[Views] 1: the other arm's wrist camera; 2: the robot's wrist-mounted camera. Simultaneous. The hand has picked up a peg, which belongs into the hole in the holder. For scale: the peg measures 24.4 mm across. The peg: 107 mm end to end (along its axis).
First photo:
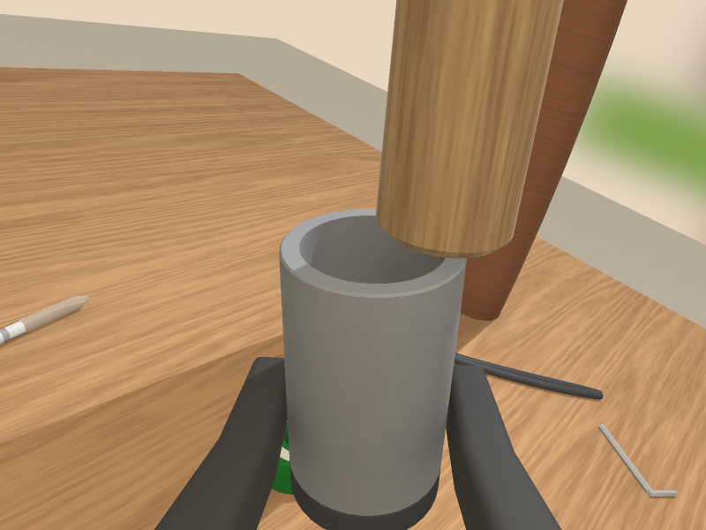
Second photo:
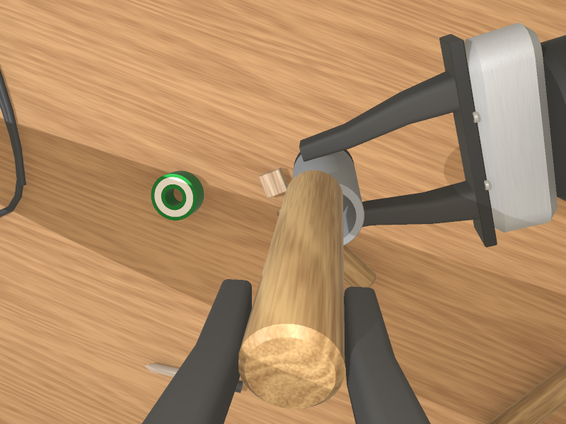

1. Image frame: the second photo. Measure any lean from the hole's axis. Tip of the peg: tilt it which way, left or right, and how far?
3° to the left
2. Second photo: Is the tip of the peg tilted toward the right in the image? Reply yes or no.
yes
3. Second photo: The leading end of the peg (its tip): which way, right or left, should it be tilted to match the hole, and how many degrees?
Left, 3°
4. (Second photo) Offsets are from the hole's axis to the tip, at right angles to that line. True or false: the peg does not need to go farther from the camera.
False
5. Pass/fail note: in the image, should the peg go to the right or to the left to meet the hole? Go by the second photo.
To the right
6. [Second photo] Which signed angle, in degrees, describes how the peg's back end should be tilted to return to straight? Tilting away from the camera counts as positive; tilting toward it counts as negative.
+2°
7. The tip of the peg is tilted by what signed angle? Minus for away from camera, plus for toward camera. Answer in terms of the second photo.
-2°
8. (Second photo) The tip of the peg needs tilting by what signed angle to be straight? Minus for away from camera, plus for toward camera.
+2°
